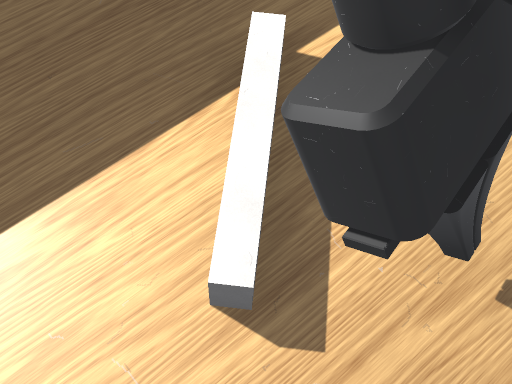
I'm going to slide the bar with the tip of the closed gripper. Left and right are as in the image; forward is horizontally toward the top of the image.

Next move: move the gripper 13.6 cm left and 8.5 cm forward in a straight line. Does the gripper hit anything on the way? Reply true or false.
true
